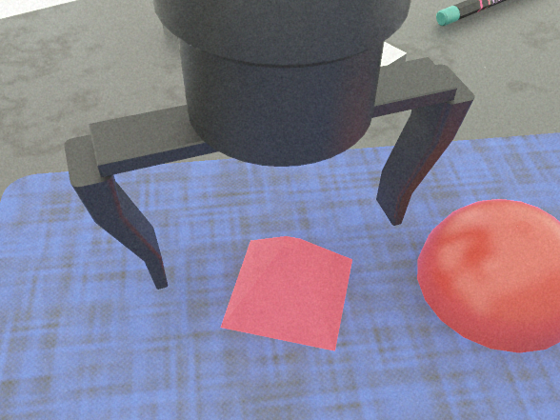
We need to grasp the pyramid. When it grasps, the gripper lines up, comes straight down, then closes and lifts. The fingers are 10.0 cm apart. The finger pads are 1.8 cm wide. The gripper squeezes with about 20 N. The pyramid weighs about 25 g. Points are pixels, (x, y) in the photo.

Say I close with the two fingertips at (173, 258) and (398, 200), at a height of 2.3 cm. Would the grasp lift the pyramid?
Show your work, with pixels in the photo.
Way in: clear.
The fingers overlap it by 0.7 cm from their tips.
They meet a corner or a slope.
That's too steep for friction to hold.
Answer: No
